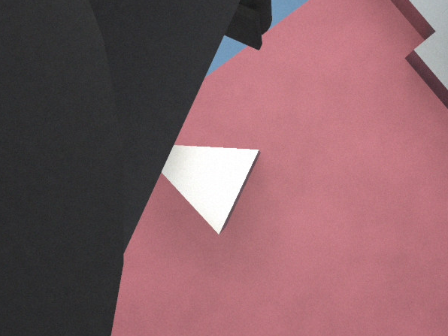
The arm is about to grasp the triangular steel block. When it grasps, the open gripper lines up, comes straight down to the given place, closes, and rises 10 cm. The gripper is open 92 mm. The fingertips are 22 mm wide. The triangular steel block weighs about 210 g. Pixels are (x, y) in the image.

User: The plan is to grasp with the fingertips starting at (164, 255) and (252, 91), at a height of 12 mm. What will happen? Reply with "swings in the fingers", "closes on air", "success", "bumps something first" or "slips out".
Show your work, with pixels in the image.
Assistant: Way in: clear.
The fingers overlap it by 11 mm from their tips.
Width at the pads: 36 mm
Once gripped, the pads press on it about 20° from head-on.
Weight: about 210 g
Center of mass: (208, 175), 0 mm horizontally from the middle of where it's gripped
The pads can hold that.
Answer: success
